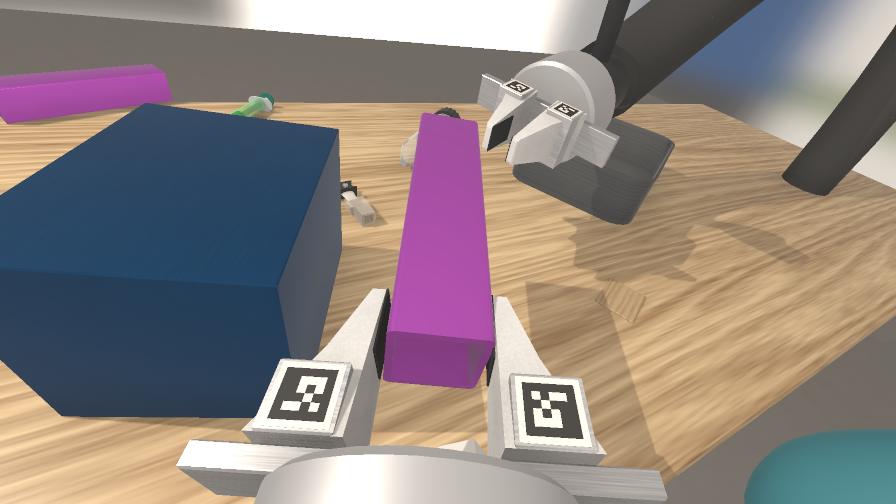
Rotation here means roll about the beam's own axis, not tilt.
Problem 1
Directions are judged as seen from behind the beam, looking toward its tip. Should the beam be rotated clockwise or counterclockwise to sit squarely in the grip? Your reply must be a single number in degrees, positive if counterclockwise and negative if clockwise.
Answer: 7.5
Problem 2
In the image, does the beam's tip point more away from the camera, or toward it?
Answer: Away
